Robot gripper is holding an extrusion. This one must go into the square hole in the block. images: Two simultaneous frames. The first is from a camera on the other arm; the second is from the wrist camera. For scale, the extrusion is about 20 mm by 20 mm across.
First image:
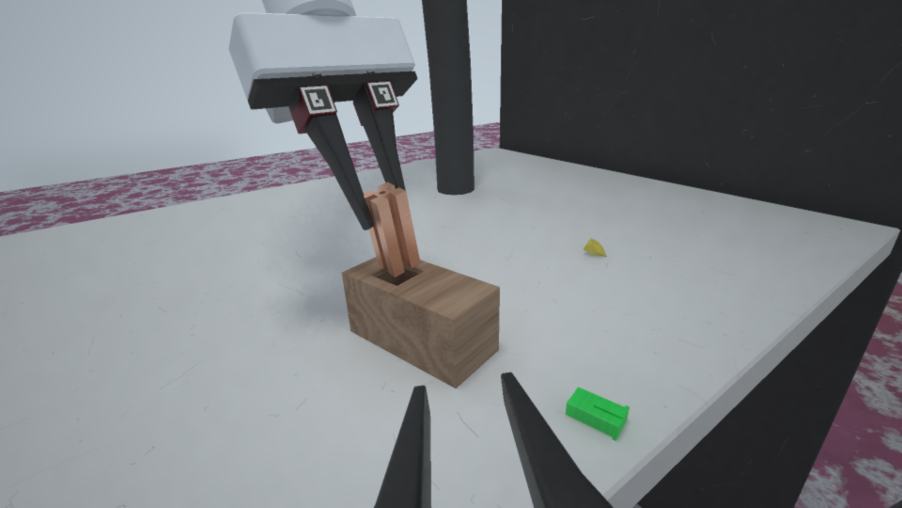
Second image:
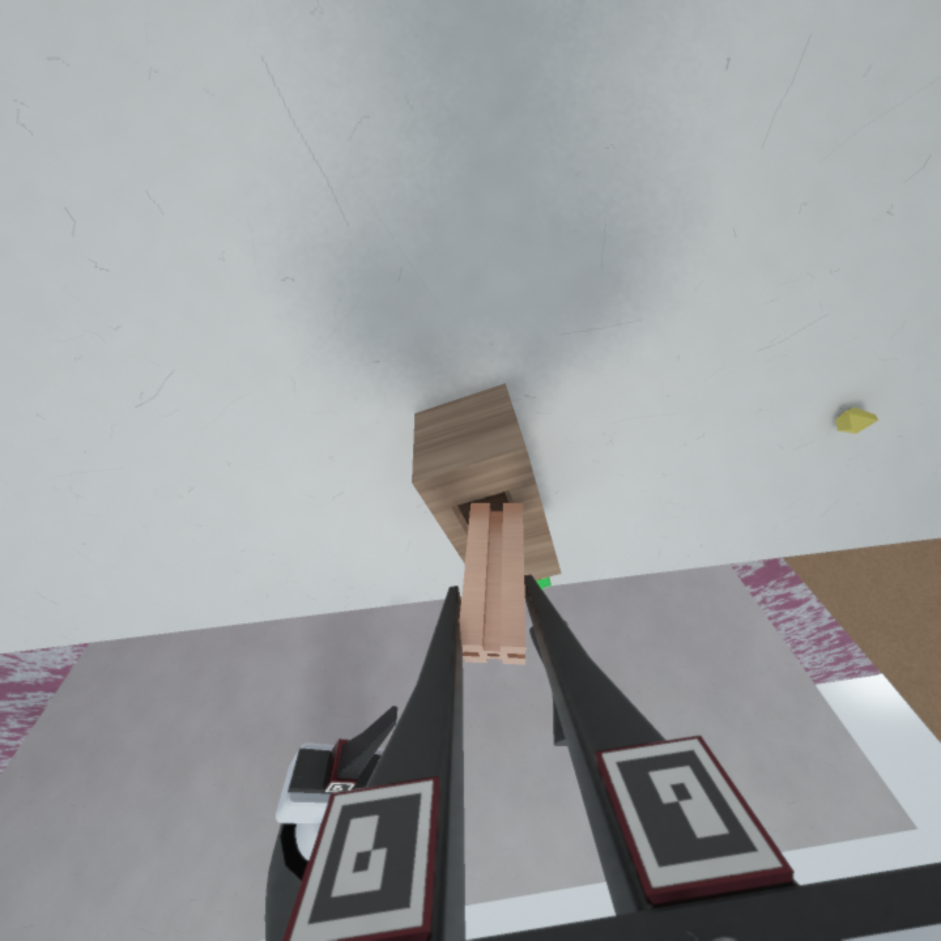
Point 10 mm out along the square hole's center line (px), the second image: (491, 535)
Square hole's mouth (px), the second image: (488, 516)
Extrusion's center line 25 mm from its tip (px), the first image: (391, 231)
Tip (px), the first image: (399, 264)
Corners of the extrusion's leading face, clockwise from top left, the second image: (470, 503), (522, 503), (522, 531), (476, 531)
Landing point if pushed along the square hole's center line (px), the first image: (399, 269)
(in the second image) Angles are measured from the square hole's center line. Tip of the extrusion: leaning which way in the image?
Right
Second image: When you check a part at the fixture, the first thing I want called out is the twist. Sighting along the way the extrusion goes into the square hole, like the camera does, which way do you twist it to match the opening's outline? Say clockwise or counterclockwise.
counterclockwise
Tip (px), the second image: (497, 517)
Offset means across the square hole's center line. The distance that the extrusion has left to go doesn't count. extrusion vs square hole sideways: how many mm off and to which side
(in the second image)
3.9 mm, right
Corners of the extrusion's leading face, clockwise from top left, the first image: (378, 265), (403, 251), (420, 263), (395, 277)
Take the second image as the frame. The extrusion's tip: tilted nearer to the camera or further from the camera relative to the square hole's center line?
Nearer
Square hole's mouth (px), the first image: (397, 273)
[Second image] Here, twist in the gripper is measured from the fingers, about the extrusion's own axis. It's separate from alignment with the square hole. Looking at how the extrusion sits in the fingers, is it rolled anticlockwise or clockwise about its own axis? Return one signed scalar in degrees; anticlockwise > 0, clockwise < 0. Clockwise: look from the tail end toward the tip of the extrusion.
0
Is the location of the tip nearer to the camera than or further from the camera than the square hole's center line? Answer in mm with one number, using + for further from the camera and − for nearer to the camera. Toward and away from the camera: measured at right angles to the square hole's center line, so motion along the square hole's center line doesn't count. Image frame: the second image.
-3.1
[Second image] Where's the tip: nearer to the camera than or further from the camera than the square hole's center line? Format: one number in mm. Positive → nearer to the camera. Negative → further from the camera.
3.1
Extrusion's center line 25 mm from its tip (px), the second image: (496, 575)
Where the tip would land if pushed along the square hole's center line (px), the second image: (496, 510)
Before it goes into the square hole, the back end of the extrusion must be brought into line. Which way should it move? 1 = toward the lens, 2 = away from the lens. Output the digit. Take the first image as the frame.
2
